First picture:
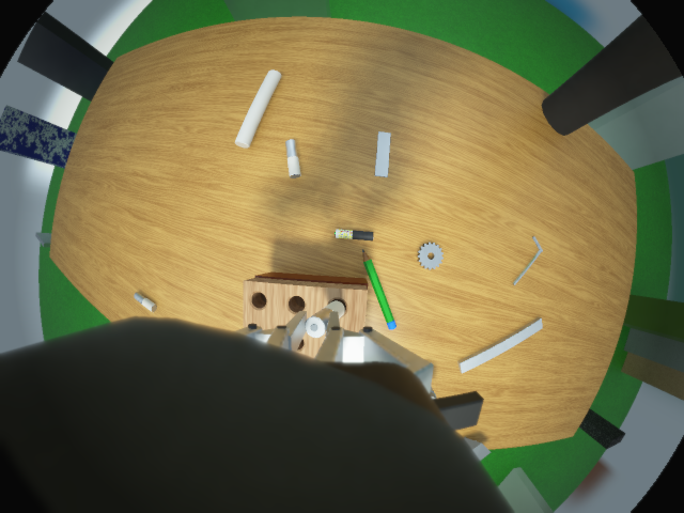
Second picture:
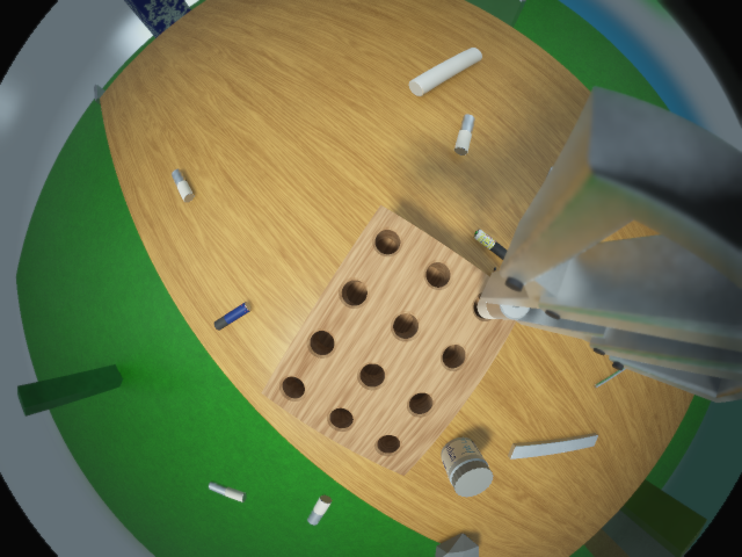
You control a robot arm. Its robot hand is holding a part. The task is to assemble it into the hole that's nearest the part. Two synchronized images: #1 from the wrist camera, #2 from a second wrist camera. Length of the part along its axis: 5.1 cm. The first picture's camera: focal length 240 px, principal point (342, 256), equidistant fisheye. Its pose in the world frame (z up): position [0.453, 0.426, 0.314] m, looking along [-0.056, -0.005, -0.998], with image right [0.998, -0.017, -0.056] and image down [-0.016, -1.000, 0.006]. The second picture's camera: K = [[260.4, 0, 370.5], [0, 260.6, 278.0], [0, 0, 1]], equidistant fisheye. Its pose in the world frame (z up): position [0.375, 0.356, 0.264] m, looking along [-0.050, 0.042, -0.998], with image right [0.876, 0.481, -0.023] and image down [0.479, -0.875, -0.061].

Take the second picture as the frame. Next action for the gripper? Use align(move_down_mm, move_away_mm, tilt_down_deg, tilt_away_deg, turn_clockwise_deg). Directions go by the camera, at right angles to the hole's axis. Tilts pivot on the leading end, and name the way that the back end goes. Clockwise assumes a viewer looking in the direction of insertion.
align(0.1, 0.2, 3, 12, 0)
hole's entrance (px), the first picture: (337, 308)
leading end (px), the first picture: (336, 309)
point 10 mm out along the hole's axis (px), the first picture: (336, 310)
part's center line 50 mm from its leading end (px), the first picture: (314, 327)
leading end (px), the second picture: (488, 306)
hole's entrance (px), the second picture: (485, 306)
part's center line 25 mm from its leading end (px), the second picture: (499, 304)
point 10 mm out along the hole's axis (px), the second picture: (492, 307)
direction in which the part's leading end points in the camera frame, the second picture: [0.21, 0.14, 0.97]
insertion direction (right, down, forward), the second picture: [0.02, 0.06, 1.00]
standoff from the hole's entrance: 4.7 mm
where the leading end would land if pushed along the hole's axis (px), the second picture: (485, 306)
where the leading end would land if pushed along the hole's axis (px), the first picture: (337, 308)
